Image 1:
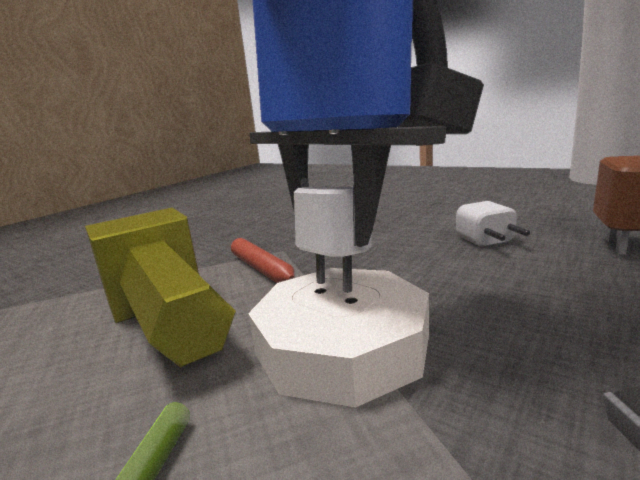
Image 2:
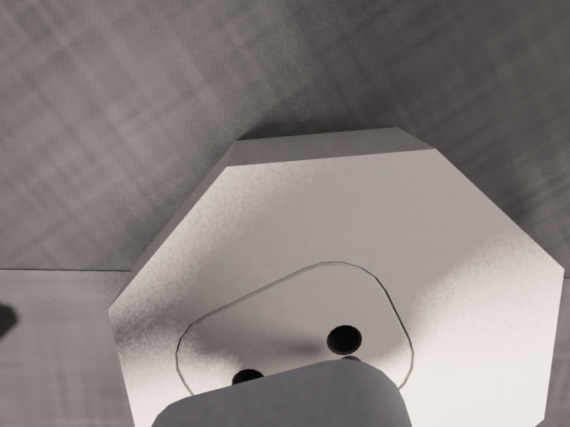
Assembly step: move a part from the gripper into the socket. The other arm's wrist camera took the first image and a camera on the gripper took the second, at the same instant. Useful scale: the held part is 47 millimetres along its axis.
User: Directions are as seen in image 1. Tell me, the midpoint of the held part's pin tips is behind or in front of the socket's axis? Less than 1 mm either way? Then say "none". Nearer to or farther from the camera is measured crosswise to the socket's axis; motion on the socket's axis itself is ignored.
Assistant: none
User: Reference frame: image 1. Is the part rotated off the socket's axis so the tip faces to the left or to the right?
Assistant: Left
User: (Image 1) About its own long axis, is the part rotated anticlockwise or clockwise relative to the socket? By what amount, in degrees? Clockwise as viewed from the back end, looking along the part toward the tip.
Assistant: 8° clockwise
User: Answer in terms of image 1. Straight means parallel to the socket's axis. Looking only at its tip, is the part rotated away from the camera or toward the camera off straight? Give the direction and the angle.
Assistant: Toward the camera, 9°
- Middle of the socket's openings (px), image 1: (335, 295)
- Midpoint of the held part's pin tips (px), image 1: (333, 287)
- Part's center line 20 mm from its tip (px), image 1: (332, 246)
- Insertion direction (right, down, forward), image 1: [0.09, 0.94, 0.33]
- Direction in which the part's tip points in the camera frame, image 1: [0.02, 0.98, 0.18]
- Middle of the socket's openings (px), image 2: (296, 362)
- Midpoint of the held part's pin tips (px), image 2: (295, 379)
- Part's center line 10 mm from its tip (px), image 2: (292, 417)
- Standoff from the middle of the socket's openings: 0.004 m
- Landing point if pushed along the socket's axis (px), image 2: (294, 363)
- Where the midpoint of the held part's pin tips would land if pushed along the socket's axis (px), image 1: (334, 295)
